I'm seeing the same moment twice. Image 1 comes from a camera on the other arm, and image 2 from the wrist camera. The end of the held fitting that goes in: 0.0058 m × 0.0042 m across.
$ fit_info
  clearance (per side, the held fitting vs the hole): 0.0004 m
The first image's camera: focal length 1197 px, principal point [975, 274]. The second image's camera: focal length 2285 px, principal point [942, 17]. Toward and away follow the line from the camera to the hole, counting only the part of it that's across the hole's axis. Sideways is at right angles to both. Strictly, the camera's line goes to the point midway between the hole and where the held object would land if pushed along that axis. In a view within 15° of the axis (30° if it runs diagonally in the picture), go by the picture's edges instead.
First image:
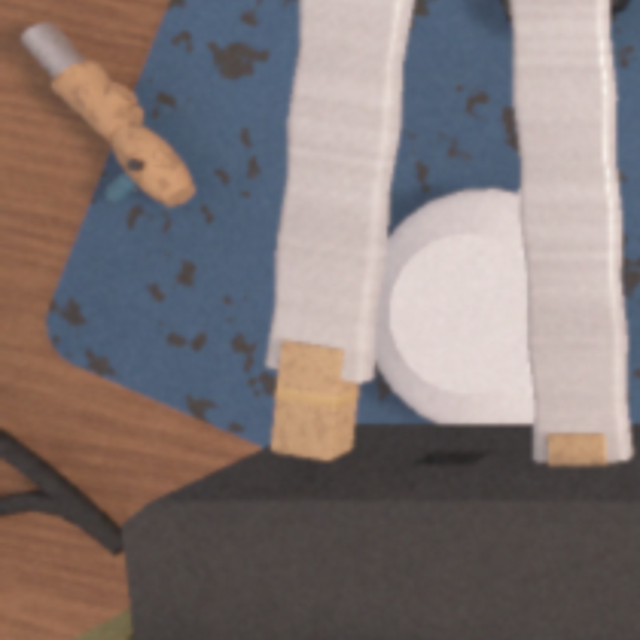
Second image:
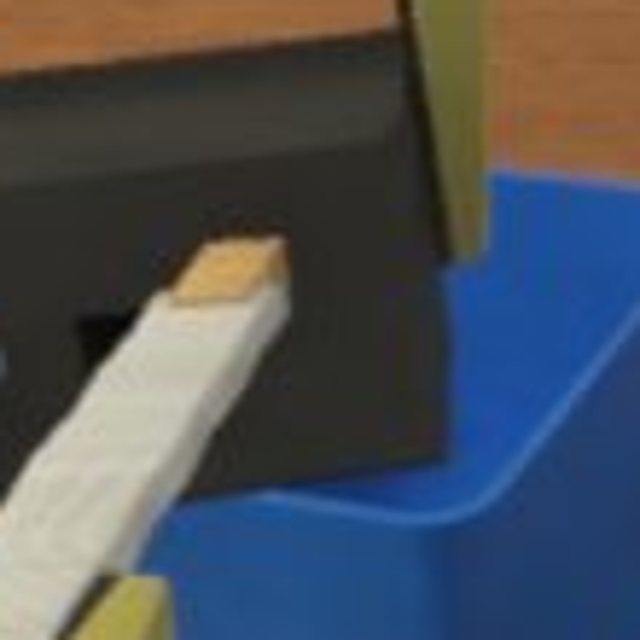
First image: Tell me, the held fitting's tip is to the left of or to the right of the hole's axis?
Left
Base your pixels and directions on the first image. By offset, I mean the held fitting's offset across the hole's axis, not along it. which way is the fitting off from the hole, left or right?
left
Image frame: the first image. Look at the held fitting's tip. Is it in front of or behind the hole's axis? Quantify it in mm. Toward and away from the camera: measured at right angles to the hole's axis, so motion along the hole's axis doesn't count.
0.4 mm in front
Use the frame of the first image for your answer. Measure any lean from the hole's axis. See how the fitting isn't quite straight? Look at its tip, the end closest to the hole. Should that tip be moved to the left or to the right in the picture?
Right
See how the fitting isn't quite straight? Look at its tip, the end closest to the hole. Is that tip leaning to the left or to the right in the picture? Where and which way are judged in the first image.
Left
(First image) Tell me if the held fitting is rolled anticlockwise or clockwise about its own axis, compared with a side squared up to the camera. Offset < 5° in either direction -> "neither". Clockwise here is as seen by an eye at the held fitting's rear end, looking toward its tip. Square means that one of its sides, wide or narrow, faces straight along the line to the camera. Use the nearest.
Clockwise
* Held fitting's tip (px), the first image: [311, 450]
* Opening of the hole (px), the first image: [449, 457]
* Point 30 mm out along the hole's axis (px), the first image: [430, 167]
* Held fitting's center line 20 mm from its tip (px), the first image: [331, 251]
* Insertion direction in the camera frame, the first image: [0.00, 0.99, 0.14]
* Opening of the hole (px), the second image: [123, 343]
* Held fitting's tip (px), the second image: [250, 265]
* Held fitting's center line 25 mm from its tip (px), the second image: [149, 411]
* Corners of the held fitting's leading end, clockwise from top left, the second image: [208, 242], [283, 237], [291, 287], [217, 292]
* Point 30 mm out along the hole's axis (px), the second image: [56, 524]
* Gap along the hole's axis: 2.6 mm
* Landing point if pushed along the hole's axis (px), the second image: [253, 253]
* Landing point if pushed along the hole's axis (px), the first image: [314, 475]
